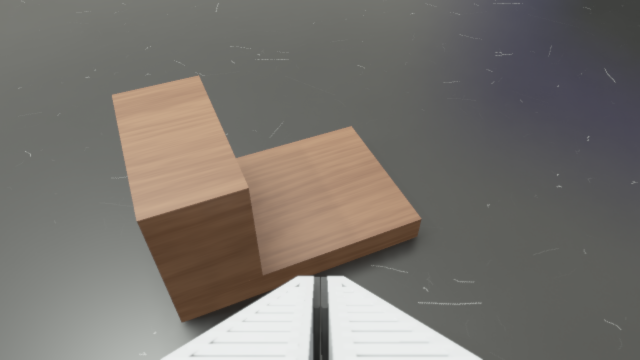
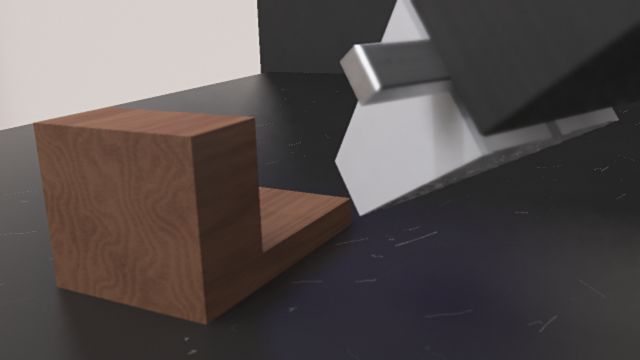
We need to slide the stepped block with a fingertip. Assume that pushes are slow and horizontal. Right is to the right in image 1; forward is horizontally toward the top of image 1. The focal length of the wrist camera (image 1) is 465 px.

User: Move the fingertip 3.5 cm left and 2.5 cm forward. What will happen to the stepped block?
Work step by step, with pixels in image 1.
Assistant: The push goes from (320, 308) to (204, 232).
In image 1, it goes mostly left.
The center of mass is at (231, 196). Projected to the push's height, it's at (225, 169).
The push's line passes below the center of mass.
Pushing left, below the center of mass, turns it clockwise.
Answer: It slides, and turns clockwise by about 15° (seen from above).

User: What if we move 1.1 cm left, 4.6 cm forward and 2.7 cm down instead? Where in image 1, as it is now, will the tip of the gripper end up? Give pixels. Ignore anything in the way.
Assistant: (292, 232)

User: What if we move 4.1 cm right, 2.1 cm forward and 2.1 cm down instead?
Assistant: (445, 283)
